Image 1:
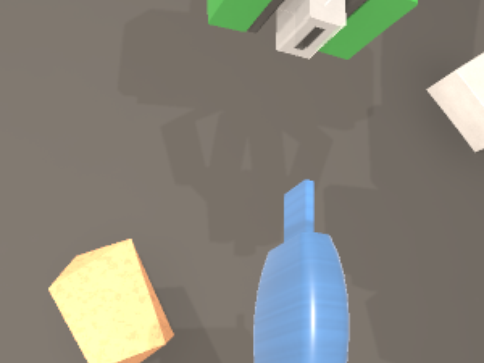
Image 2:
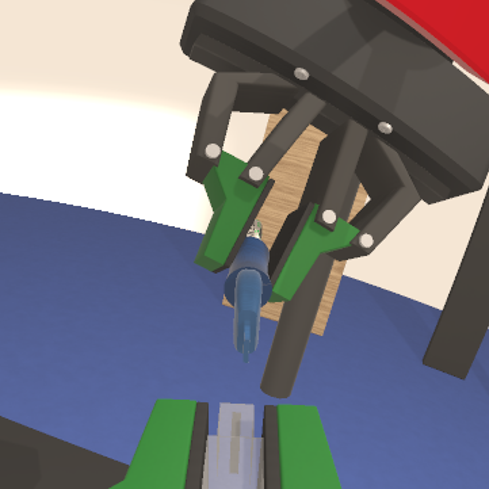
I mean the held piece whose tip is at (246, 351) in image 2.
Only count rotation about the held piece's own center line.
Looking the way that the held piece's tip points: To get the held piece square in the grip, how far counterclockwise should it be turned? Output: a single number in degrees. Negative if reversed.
27
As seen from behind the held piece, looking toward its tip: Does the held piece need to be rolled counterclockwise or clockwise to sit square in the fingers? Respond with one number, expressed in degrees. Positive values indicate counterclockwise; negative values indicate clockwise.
27
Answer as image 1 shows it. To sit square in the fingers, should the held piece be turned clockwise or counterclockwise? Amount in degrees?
27° counterclockwise
